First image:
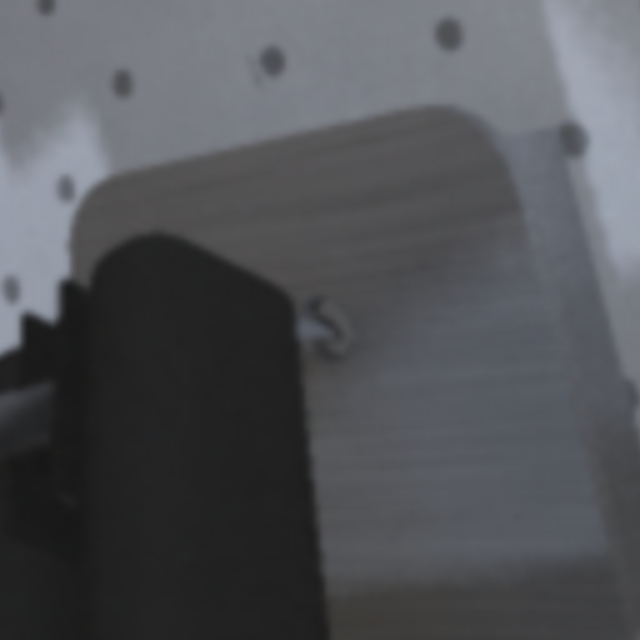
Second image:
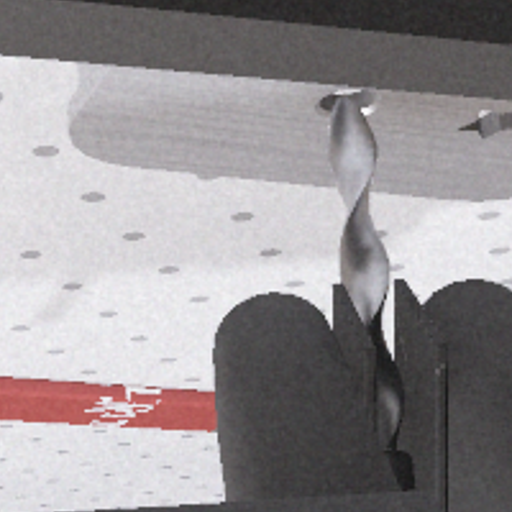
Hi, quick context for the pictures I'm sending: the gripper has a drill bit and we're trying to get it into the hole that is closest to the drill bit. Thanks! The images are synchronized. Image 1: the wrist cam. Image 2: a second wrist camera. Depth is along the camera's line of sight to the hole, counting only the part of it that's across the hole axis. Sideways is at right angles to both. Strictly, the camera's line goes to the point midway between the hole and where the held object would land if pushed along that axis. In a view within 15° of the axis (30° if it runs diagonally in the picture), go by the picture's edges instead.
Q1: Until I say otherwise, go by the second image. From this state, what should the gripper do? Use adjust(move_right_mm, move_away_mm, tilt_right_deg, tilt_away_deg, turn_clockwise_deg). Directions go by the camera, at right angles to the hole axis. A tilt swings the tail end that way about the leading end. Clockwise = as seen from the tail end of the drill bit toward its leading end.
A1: adjust(0.1, -0.2, 0, 0, 0)
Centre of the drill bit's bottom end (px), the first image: (323, 327)
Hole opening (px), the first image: (325, 329)
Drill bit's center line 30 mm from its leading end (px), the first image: (67, 409)
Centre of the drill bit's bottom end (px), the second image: (347, 107)
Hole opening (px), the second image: (348, 104)
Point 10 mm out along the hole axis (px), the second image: (361, 223)
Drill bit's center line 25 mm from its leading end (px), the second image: (380, 416)
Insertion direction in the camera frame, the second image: [-0.05, -0.96, 0.28]
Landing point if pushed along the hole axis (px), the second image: (347, 105)
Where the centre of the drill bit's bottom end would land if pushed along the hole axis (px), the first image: (324, 326)
